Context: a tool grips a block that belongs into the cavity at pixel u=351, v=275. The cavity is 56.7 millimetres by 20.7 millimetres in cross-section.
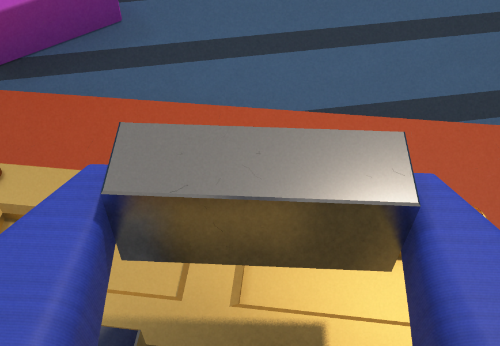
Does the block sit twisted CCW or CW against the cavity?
It sits twisted 5° CCW.
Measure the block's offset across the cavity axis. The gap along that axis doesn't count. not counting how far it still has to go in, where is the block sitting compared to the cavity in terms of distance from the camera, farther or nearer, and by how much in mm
nearer, 12.3 mm
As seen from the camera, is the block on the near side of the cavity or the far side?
near
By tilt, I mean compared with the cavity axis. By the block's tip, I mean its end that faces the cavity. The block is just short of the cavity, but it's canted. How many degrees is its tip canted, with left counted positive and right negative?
+2°
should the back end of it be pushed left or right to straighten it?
left
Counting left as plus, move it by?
-23.0 mm
